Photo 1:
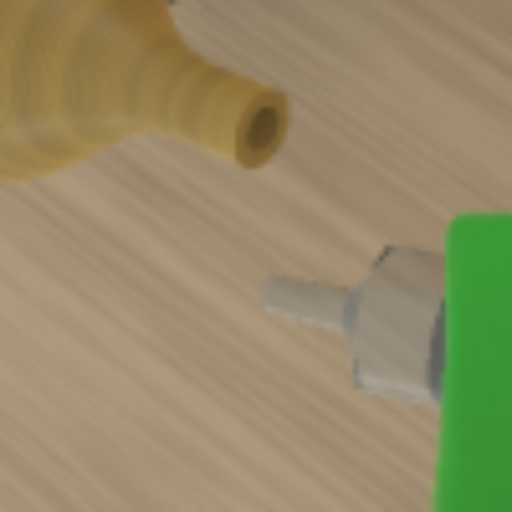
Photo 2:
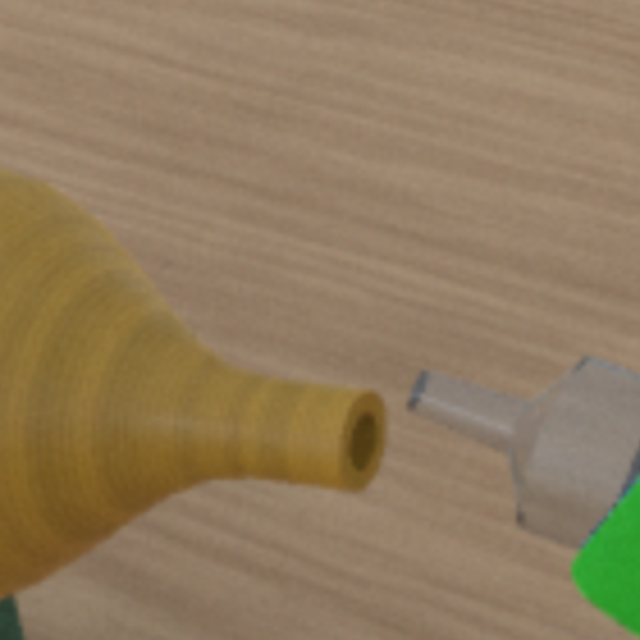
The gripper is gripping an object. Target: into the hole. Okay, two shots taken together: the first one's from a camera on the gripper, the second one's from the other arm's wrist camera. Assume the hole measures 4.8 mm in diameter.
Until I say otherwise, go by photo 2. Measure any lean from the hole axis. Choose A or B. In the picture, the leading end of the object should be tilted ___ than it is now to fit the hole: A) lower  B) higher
A
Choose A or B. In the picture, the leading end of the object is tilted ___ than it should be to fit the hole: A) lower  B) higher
B
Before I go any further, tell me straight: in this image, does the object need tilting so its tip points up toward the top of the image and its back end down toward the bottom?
No
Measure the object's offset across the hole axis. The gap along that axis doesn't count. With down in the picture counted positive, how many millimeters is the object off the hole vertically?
-4.5 mm
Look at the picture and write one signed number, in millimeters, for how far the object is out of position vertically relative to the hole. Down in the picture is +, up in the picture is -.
-4.5 mm
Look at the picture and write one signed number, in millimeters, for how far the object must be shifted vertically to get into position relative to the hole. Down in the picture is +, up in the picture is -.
+4.5 mm
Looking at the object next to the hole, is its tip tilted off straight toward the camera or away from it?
Its tip is tilted off toward the camera.
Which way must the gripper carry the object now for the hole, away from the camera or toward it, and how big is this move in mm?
Away from the camera, 13.8 mm.
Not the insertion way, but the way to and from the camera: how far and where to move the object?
13.8 mm farther from the camera
